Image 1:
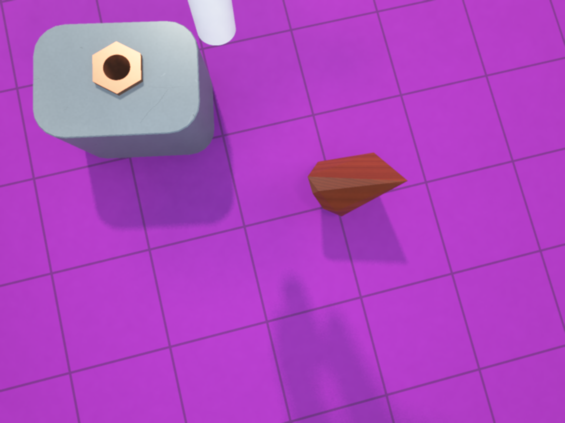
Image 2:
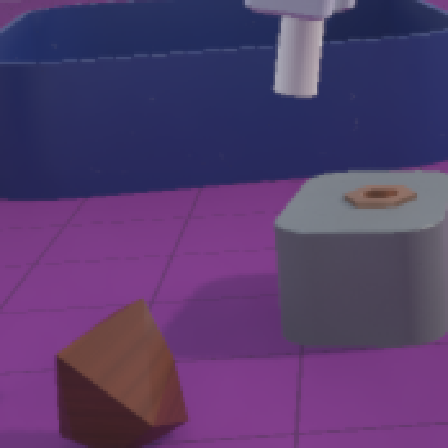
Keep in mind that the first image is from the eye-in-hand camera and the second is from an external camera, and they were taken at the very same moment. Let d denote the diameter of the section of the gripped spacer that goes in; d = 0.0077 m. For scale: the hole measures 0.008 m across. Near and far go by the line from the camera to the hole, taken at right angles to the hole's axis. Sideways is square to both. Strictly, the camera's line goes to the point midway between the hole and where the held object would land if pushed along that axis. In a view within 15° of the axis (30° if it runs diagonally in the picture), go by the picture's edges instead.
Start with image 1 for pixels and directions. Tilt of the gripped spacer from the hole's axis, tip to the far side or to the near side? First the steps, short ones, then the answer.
If it were straight, the gripped spacer would be seen about 36° from end-on
It's seen about 45° from end-on
Its rear end leans 45 - 36 = 9° to the far side, so its tip points to the near side
=> Near side
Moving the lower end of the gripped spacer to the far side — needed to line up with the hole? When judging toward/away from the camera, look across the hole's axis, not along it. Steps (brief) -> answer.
Image 1: tip at (216, 29), hole at (116, 67)
Image 2: tip at (295, 91), hole at (380, 193)
Let g be the gap along the axis, d the offset away from image 1's camera, and s the offset to the right in image 1
s ≈ 24.9 mm
In image 1 it looks -5.6 mm out along the axis: 0.6 g + 0.78 d - 0.15 s = -5.6
In image 2 it looks 19.5 mm out along the axis: 0.97 g + 0.09 d - 0.24 s = 19.5
Solving: g = 28.5 mm, d = -24.3 mm
=> Yes
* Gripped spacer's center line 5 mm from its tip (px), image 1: (211, 7)
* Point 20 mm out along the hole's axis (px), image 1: (73, 19)
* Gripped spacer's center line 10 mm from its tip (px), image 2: (300, 38)
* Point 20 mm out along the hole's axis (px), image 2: (375, 102)
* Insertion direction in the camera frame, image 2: [0.05, 0.99, 0.16]
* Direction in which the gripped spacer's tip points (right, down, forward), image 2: [-0.12, 0.98, 0.18]
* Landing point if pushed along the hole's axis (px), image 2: (304, 241)
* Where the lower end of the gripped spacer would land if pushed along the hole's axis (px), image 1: (233, 94)
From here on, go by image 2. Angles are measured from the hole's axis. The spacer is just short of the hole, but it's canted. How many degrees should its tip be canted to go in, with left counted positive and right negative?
-9°
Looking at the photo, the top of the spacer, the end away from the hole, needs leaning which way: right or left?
left
